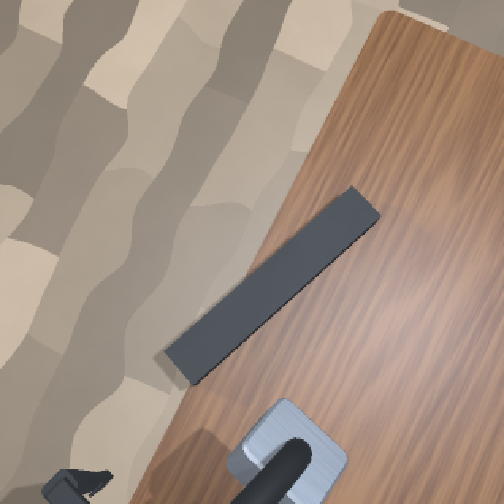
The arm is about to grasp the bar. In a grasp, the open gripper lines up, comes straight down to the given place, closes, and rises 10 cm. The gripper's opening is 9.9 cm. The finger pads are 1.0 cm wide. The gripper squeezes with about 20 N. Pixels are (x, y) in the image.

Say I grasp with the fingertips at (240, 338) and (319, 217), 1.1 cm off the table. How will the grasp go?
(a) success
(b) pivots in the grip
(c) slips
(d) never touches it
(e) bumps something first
e
